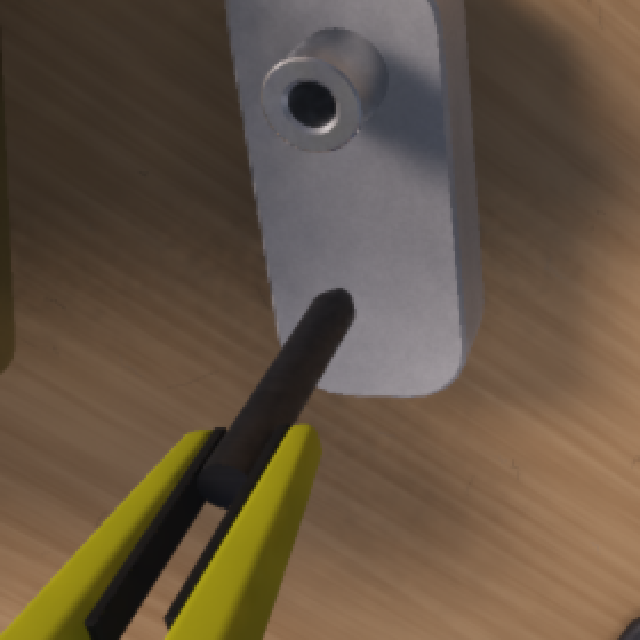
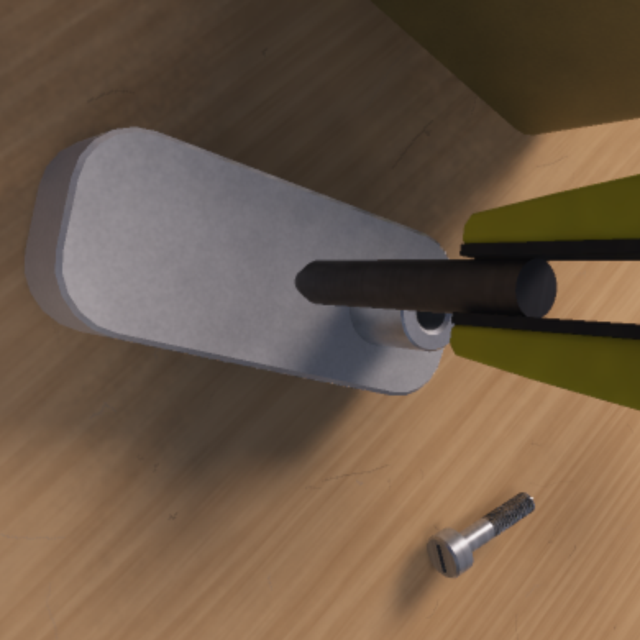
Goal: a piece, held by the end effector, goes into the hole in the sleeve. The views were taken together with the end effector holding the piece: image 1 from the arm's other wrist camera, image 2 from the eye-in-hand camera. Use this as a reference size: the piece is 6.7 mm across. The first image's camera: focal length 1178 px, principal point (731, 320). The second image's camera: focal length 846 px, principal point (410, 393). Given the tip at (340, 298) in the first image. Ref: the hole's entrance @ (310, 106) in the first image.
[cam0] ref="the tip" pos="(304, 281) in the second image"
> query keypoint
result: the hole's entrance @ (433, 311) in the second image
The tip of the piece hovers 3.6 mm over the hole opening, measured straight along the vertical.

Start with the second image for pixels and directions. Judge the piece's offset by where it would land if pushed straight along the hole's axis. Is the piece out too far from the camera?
No

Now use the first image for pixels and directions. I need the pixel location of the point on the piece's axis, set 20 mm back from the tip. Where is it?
(300, 364)

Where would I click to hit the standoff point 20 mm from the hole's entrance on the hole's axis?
(263, 155)

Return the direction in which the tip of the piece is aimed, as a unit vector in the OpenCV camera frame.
[-0.01, -0.48, 0.88]

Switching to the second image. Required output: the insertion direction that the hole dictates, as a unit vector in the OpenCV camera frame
[-0.62, -0.12, 0.77]

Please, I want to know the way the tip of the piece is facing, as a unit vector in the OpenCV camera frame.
[-0.62, -0.12, 0.77]

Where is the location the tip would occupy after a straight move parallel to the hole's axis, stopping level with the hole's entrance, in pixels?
(293, 281)

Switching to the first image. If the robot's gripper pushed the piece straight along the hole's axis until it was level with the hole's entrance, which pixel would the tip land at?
(347, 288)
